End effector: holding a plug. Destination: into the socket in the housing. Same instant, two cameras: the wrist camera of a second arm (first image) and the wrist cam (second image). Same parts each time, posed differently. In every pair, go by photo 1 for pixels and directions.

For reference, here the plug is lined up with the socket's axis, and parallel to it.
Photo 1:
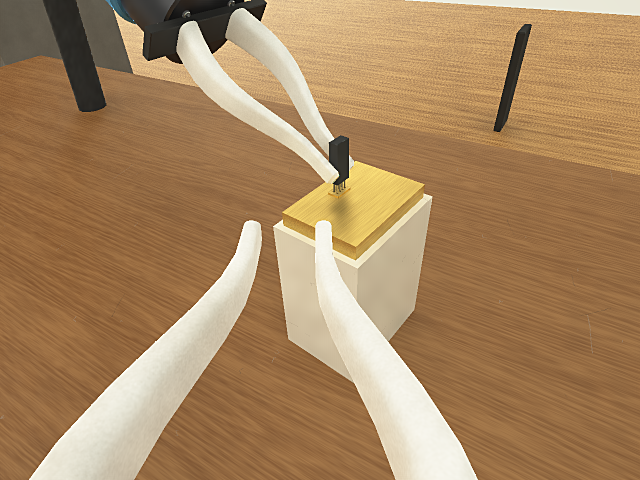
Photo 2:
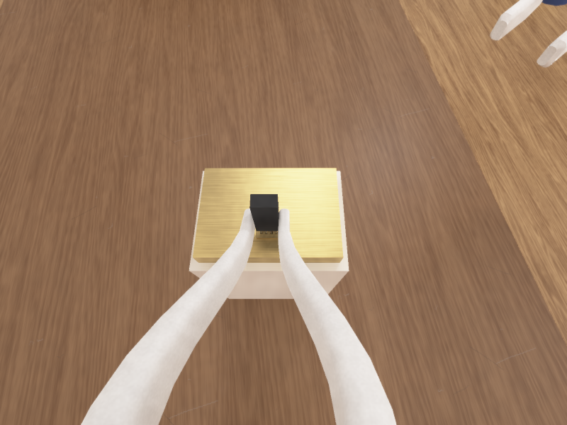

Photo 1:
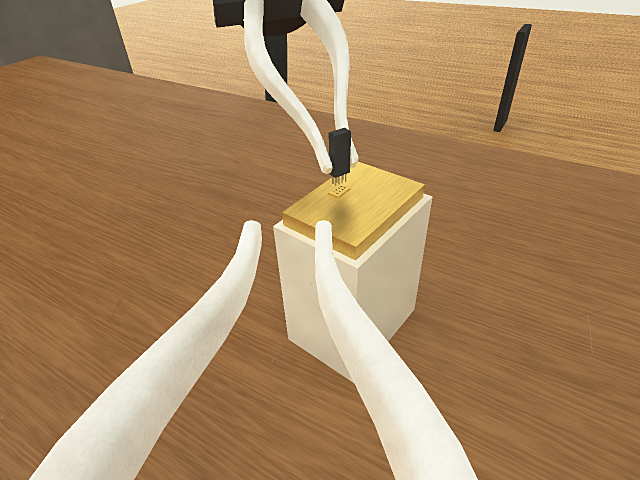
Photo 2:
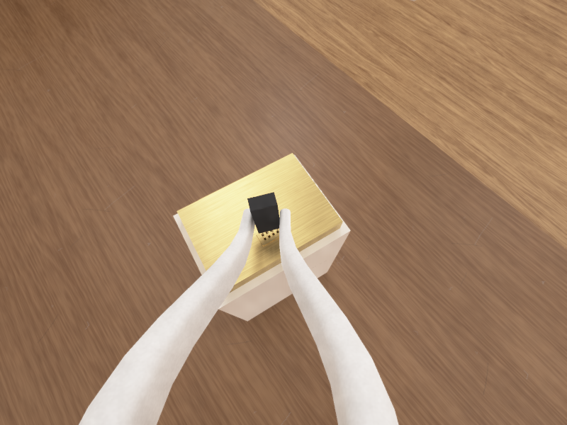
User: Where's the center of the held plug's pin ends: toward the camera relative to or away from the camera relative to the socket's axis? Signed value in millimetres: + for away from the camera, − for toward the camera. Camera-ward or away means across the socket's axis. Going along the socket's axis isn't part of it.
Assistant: -0.1
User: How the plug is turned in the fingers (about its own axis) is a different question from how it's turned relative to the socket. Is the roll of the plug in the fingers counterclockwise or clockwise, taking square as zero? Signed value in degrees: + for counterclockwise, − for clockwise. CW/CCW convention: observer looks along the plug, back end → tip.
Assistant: 14.7
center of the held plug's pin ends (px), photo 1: (339, 182)

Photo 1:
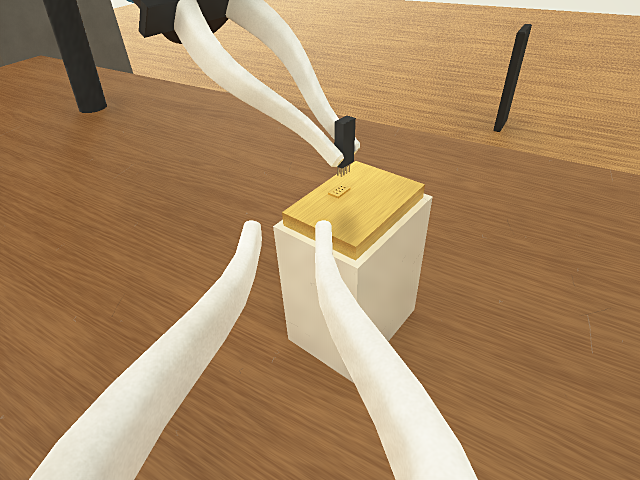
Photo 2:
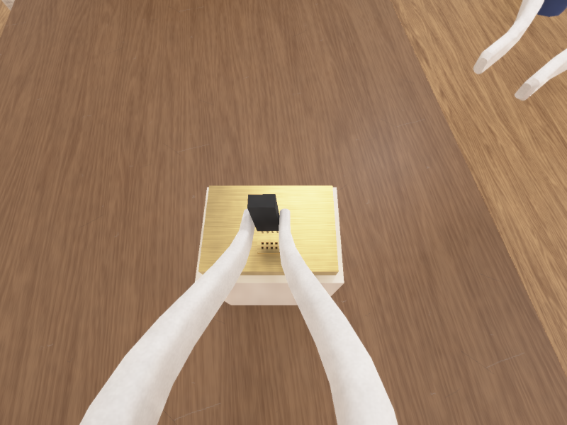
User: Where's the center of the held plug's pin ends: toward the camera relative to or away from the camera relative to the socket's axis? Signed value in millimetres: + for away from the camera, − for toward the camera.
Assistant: -3.3
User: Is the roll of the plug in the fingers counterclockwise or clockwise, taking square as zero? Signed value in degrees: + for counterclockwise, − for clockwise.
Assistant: 0.0
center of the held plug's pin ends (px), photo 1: (343, 173)
